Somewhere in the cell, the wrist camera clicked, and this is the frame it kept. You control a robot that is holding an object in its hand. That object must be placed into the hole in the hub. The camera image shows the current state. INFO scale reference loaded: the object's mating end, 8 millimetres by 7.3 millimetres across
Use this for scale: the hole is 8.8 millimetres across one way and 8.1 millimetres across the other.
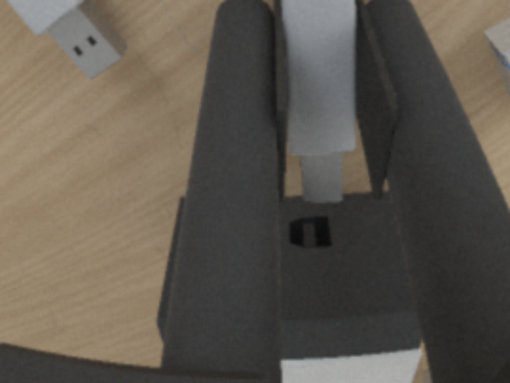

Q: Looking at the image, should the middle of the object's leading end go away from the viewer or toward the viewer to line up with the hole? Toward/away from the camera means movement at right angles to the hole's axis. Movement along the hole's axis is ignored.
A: toward
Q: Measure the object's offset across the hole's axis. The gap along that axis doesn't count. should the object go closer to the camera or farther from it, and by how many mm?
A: closer to the camera, 3.3 mm
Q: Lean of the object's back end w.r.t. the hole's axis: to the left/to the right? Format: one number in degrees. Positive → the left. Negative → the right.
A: 2
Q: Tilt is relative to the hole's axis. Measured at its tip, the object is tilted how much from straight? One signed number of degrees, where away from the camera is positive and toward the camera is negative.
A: -6°
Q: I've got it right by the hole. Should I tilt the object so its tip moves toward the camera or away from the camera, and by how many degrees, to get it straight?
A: Tip away from the camera, 6°
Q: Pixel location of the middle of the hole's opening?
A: (309, 231)
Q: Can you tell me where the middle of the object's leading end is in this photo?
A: (321, 191)
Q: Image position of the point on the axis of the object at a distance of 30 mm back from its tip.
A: (318, 50)
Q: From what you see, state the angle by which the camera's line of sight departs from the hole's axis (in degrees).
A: 43°
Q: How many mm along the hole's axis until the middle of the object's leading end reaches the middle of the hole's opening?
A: 8.3 mm
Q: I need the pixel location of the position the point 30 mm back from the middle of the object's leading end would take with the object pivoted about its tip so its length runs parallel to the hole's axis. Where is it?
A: (325, 57)
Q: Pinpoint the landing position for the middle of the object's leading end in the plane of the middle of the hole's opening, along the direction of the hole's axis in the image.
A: (319, 220)
